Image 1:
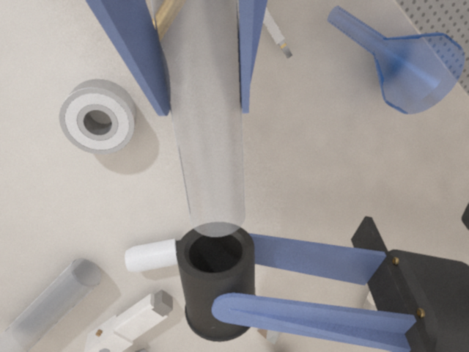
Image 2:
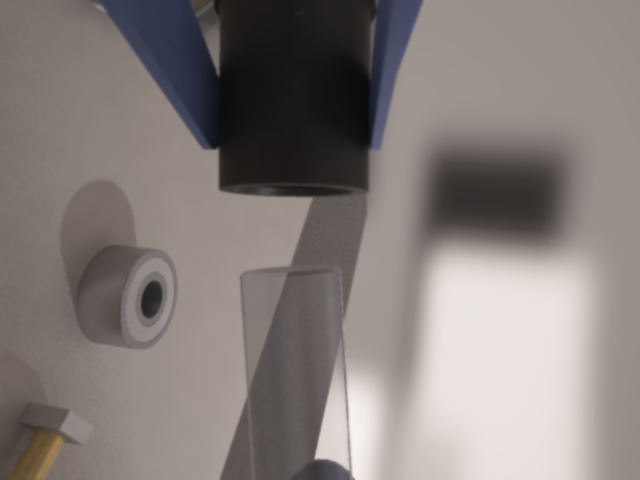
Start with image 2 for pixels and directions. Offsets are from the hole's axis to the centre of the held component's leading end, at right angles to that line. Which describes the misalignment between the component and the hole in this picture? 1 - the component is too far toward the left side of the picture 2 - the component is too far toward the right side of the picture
1
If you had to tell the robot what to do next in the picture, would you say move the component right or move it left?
I'd say move it right.
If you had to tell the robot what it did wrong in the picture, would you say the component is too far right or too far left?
I'd say it's too far left.
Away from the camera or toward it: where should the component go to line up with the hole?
Away from it
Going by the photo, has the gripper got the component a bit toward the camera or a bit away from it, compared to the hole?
A bit toward the camera, 2 mm.
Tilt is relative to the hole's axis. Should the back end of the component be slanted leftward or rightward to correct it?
It should be slanted leftward.
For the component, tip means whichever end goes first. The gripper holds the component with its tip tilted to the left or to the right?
The tip is tilted to the left.
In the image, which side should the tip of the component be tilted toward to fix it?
Right
